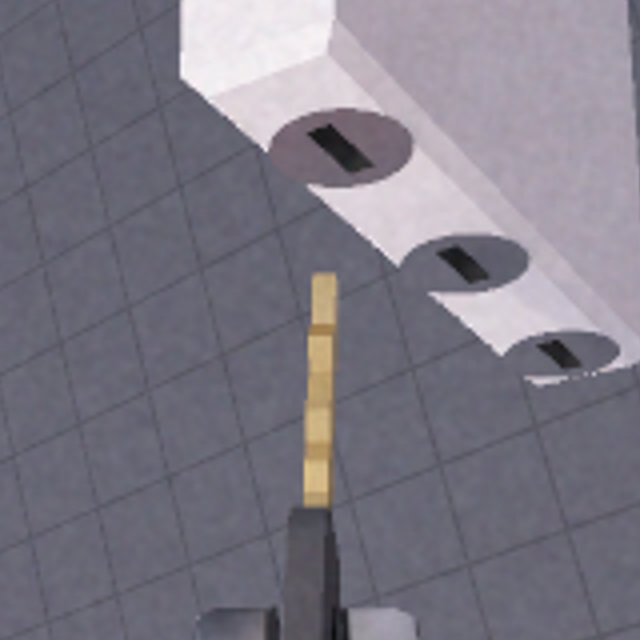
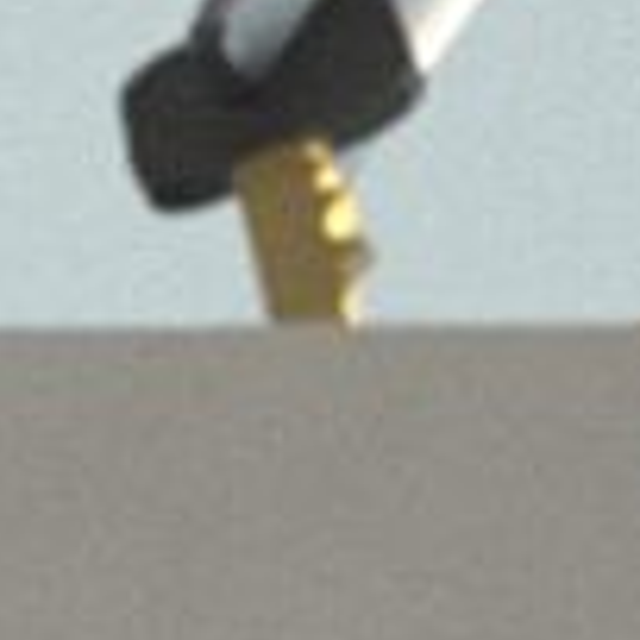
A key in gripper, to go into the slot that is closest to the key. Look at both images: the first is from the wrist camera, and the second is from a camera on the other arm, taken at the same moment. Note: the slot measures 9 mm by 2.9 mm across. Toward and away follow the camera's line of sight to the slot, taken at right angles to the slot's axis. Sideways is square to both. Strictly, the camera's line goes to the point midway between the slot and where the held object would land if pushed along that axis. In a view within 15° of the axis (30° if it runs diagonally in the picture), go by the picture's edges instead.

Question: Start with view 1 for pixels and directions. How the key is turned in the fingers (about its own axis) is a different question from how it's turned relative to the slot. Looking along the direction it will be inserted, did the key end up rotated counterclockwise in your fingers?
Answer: Yes
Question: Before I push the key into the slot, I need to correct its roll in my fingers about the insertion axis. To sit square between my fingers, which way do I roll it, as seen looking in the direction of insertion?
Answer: Clockwise
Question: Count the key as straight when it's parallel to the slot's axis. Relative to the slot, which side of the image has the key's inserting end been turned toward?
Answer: Right
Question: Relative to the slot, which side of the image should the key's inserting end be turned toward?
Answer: Left
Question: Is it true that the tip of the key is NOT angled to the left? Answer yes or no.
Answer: yes
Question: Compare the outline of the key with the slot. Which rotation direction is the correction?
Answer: Counterclockwise
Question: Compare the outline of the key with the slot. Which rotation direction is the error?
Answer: Clockwise
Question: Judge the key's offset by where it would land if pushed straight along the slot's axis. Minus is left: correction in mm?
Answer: 1 mm
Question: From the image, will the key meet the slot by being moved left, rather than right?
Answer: No
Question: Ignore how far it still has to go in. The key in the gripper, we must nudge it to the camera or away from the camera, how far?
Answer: To the camera, 1 mm.
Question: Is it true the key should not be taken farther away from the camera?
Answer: Yes
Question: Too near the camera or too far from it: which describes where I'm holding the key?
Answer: Too far from it.
